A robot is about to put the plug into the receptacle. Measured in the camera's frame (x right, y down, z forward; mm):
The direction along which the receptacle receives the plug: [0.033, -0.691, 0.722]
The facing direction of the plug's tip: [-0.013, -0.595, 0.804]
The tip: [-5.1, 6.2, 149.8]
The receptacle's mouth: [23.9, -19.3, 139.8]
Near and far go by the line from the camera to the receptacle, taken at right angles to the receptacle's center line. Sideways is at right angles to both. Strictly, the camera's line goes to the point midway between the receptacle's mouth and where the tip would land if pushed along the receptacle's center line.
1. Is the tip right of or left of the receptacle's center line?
Left

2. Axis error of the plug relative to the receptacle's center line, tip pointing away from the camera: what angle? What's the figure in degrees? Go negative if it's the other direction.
7

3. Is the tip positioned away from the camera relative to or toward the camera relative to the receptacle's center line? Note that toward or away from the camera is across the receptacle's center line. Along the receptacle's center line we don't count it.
Away

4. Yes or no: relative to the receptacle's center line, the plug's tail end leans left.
No
